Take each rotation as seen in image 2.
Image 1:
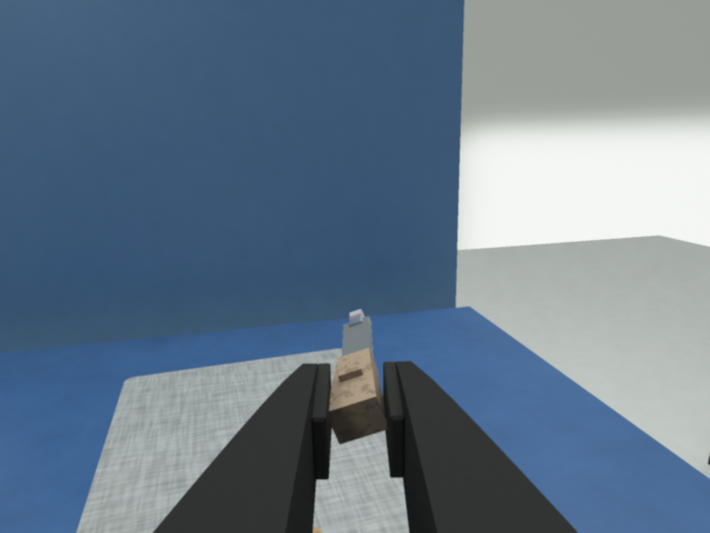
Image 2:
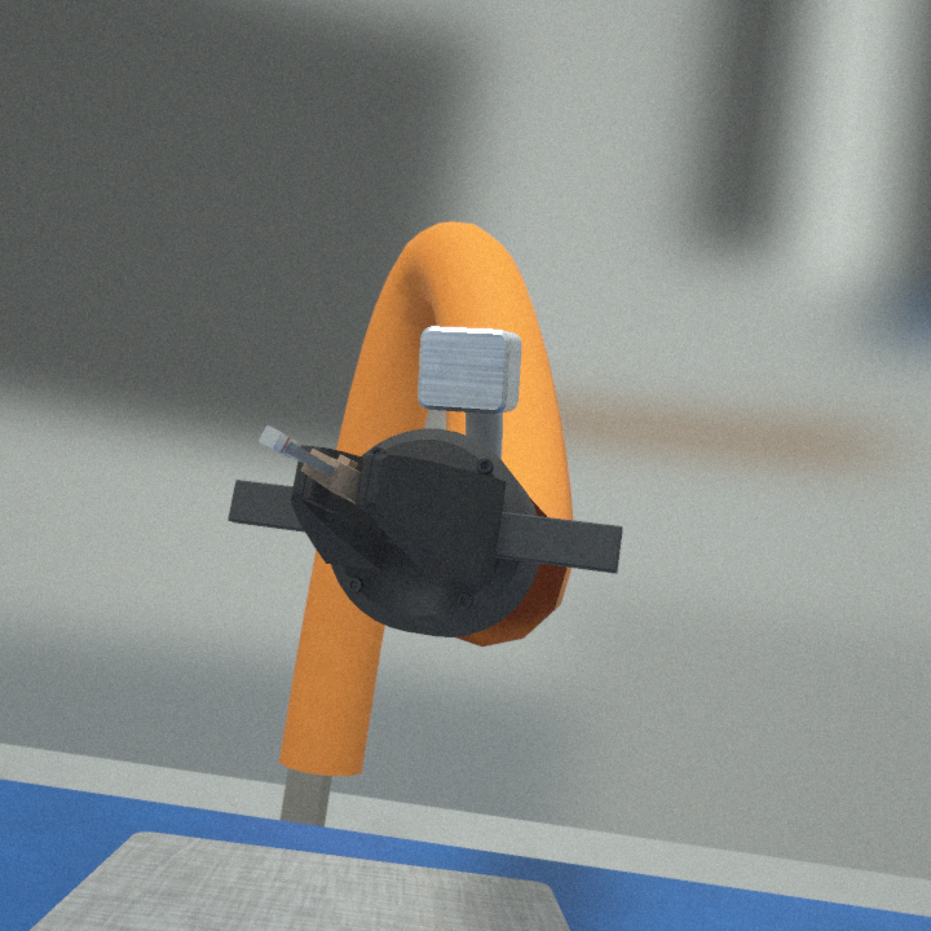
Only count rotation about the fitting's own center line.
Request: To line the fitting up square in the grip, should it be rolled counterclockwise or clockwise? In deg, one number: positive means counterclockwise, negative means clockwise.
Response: 19
